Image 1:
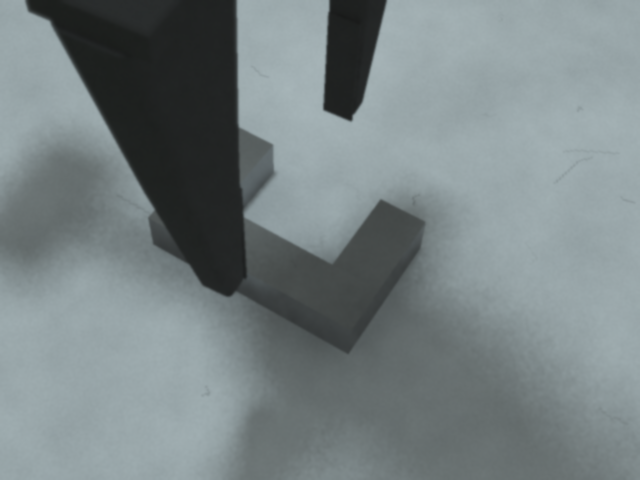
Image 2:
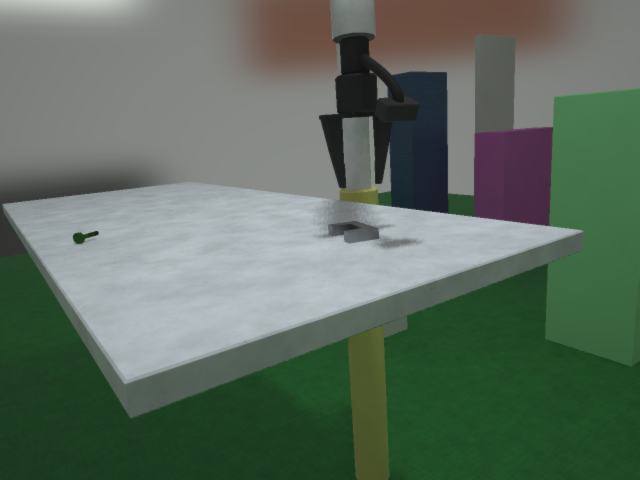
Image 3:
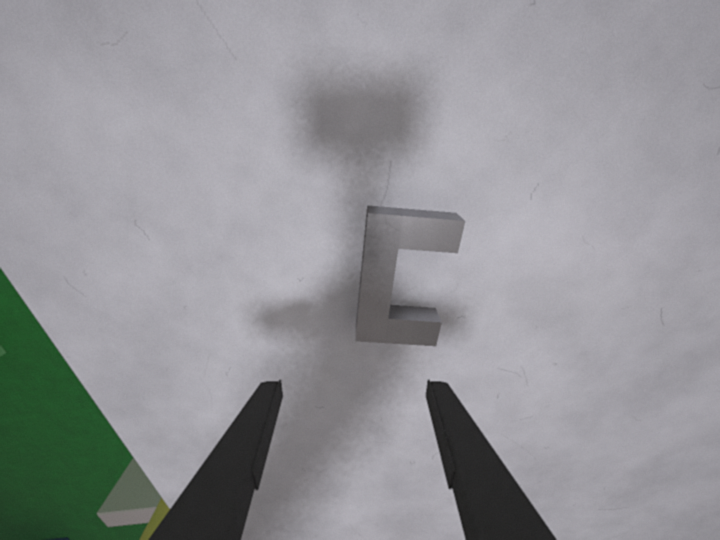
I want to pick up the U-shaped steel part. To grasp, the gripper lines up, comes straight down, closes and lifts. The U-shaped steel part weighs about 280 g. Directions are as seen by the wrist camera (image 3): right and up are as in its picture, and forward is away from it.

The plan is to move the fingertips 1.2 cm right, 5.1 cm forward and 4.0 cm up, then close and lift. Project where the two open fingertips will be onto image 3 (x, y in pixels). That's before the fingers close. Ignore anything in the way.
(327, 280) and (429, 281)

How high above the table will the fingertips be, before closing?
0.9 cm

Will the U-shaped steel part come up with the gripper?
Yes

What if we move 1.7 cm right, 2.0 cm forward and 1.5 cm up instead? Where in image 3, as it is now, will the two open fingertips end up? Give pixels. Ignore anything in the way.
(331, 337) and (454, 338)

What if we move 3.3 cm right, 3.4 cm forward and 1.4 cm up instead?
(365, 334) and (478, 334)
